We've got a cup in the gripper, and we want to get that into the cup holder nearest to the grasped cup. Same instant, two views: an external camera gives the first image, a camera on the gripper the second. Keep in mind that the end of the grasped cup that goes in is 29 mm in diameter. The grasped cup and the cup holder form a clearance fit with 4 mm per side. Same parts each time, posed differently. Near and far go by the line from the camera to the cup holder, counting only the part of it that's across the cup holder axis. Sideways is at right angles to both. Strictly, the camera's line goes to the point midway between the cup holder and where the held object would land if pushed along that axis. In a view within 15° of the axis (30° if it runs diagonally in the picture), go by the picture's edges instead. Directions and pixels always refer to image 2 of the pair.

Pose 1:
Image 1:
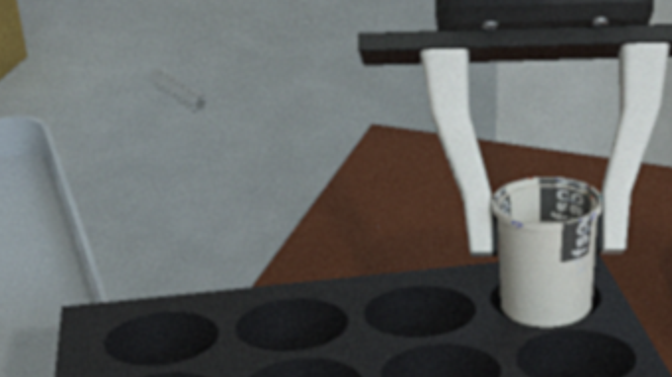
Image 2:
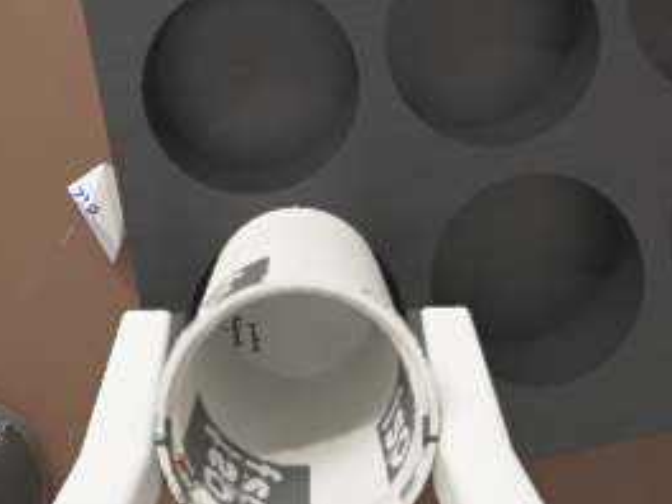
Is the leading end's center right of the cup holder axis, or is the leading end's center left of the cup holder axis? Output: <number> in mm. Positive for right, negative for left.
0.0
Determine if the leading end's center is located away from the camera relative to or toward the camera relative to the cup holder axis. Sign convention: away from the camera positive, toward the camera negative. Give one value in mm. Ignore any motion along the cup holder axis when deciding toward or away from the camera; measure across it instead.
-6.2
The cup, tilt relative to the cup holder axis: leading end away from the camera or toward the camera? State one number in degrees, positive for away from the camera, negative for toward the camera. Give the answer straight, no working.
2
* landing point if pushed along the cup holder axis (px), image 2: (296, 292)

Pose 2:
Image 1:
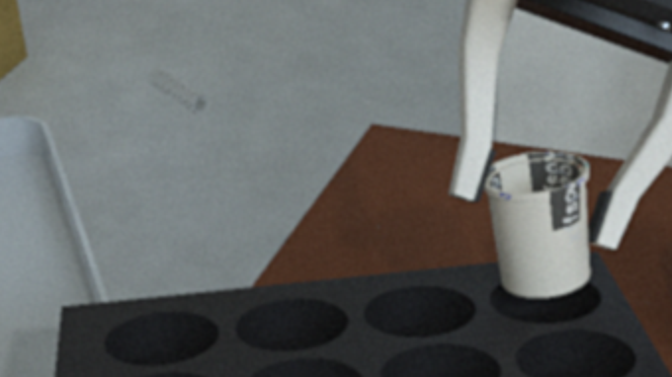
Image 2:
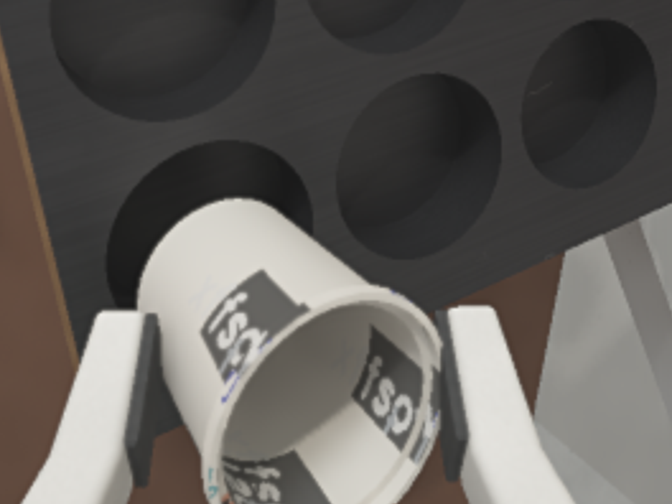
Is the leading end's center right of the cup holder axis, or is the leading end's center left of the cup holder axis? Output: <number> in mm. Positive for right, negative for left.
-2.2
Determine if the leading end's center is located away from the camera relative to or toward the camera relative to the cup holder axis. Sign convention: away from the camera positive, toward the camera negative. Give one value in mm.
3.7
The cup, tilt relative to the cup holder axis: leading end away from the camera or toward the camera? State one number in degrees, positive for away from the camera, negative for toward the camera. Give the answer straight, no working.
-3
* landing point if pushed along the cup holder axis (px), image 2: (213, 267)

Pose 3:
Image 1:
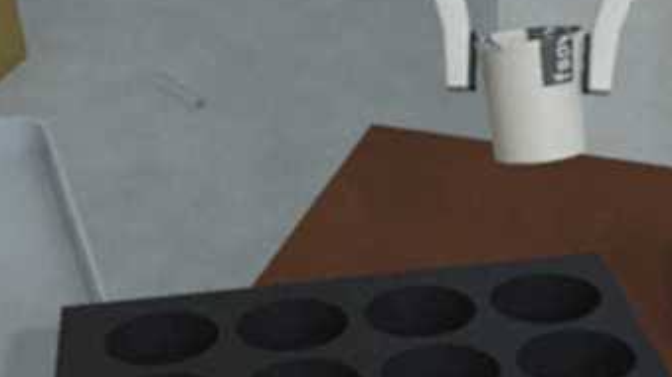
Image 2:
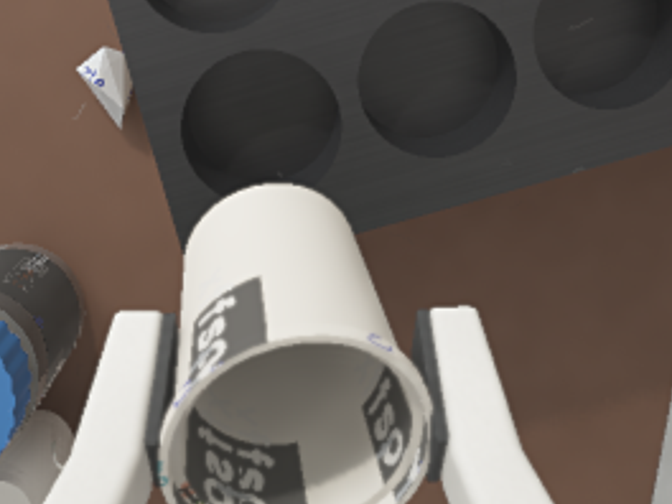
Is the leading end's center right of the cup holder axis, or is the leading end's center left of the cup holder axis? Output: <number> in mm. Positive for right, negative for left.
2.5
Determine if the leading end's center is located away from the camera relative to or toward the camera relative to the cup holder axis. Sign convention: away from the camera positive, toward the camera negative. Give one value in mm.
7.7
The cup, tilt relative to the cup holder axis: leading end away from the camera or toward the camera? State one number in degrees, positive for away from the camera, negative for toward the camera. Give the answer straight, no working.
-10
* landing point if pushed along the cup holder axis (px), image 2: (271, 160)

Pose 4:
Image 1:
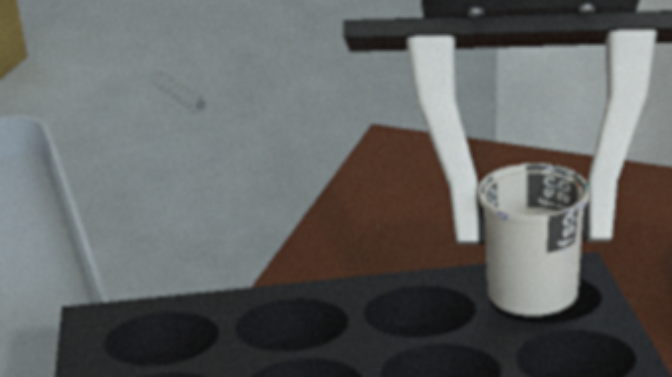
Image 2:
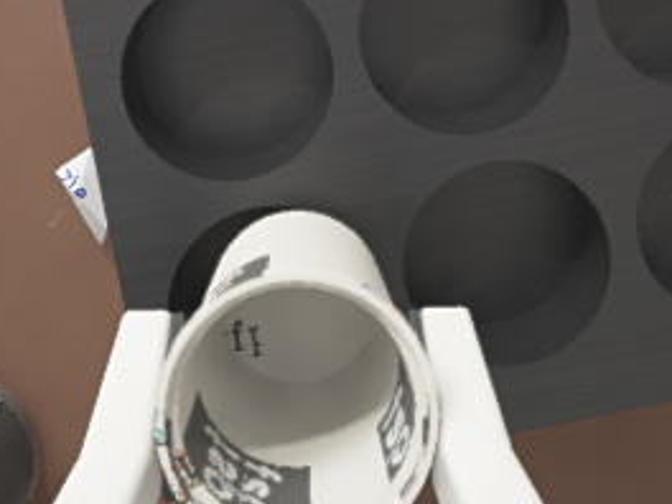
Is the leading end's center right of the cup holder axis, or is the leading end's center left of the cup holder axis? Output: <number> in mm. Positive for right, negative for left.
4.2
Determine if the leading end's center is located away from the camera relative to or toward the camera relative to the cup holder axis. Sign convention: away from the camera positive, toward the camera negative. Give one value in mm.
-4.5
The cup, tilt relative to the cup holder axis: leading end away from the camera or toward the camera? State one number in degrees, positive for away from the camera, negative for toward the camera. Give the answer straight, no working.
5
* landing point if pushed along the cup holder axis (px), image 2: (297, 285)

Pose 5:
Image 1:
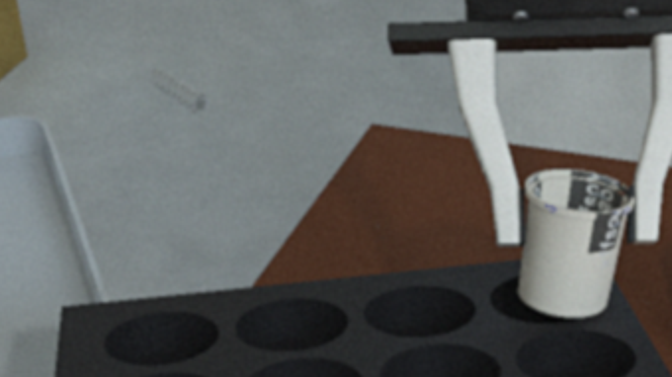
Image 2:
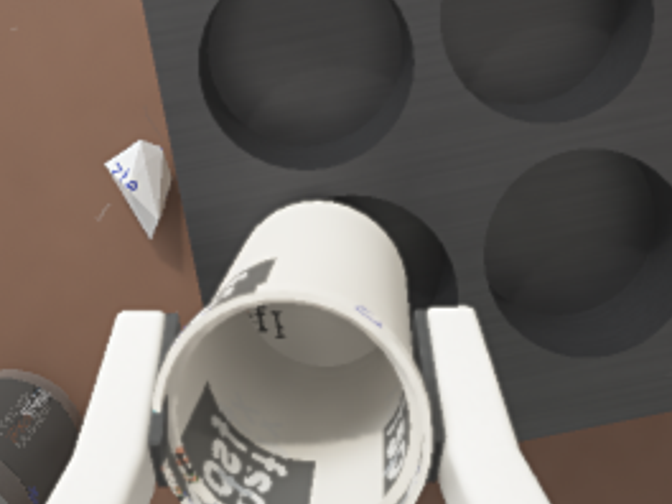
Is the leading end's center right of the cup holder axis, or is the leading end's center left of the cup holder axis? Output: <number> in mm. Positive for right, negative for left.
-5.1
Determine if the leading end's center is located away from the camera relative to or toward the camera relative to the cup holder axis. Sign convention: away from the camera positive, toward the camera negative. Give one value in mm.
-4.4
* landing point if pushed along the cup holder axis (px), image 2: (320, 279)
